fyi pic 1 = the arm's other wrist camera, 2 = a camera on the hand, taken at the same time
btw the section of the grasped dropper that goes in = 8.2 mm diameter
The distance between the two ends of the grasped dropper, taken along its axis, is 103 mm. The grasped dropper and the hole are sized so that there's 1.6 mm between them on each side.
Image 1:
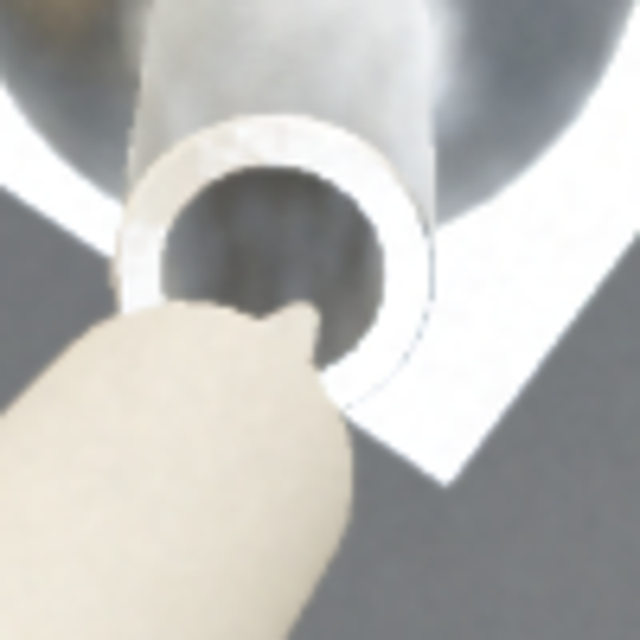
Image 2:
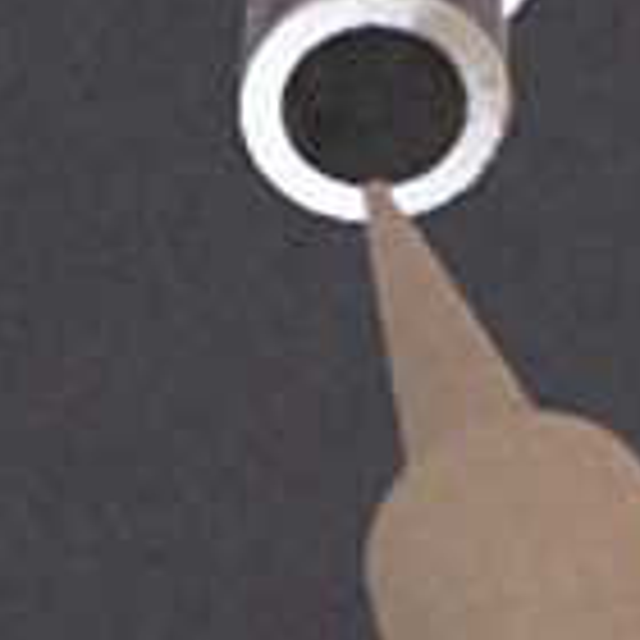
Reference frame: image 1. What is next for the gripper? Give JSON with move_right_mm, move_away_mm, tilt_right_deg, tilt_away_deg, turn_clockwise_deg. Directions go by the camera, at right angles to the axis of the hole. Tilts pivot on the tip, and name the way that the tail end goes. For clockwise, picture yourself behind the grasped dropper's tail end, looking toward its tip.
{"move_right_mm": -1.5, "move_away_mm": 0.3, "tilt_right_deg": 7, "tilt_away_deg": 10, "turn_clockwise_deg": 0}
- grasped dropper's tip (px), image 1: (302, 319)
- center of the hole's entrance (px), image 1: (273, 274)
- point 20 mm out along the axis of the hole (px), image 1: (263, 422)
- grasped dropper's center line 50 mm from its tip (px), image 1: (143, 526)
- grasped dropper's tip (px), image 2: (375, 193)
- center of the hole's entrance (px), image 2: (373, 108)
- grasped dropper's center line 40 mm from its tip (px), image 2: (522, 566)
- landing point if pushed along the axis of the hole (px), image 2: (377, 130)
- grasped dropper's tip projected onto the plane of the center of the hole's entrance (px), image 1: (304, 269)

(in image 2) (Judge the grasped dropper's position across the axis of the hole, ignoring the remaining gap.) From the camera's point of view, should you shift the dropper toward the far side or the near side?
The near side

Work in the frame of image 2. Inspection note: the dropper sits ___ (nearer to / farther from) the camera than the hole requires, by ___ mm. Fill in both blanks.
Farther from, 2 mm
